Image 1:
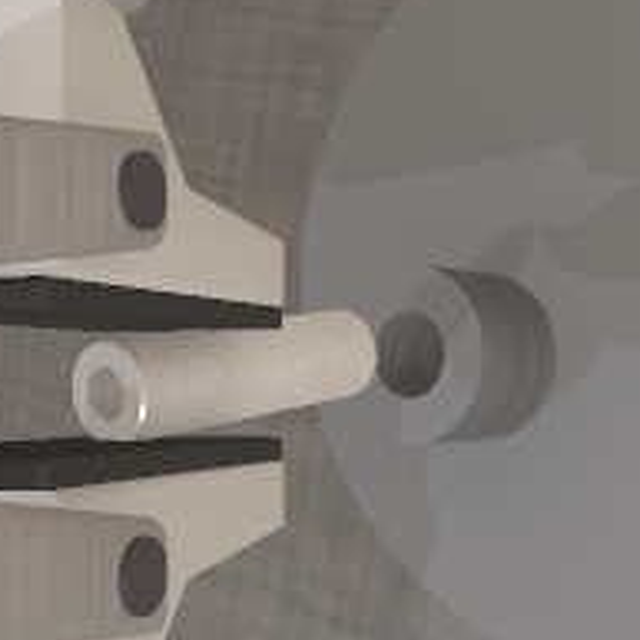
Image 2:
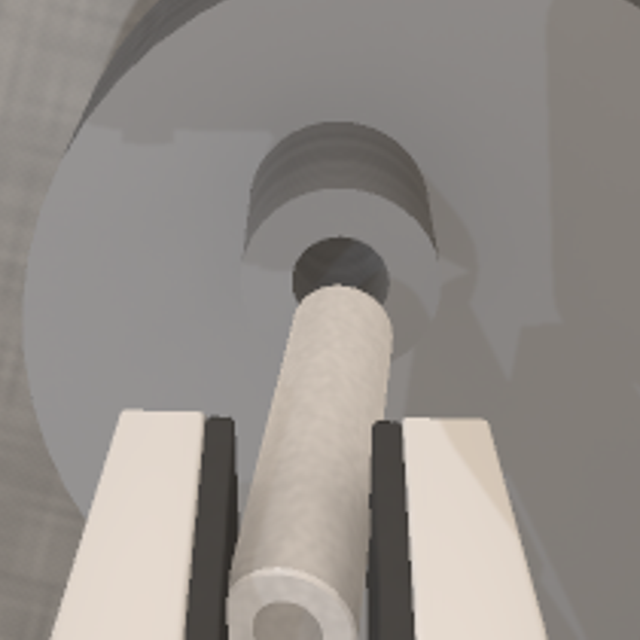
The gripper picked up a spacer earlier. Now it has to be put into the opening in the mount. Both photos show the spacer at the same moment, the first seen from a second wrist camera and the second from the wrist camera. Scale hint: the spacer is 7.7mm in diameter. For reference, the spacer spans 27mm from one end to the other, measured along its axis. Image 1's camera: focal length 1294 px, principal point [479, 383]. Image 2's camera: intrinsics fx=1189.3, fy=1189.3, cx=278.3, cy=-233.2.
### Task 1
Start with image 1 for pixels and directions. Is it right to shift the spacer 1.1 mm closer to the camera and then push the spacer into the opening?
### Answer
No. Tilt the spacer's tail end 7° up in the image, pivoting on its tip. Then make that move, and slide it straight in.

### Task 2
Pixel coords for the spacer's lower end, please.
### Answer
[341, 353]

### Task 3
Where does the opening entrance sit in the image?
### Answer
[409, 354]

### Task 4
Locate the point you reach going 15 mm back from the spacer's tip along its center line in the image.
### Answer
[220, 373]

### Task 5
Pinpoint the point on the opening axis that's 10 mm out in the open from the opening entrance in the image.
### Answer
[338, 352]

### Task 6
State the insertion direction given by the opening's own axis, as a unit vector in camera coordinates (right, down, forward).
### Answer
[0.57, 0.00, 0.82]

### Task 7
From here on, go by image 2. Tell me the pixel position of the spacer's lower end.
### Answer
[342, 331]

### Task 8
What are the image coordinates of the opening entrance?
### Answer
[340, 282]

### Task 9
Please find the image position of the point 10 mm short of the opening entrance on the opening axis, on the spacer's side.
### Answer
[342, 358]

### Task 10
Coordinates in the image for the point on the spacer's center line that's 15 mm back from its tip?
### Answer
[315, 477]

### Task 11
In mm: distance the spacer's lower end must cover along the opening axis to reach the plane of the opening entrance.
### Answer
8.3 mm

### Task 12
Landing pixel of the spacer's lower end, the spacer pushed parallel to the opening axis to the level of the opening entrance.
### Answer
[340, 270]

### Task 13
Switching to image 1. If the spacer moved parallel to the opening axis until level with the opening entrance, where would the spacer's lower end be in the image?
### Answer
[399, 354]
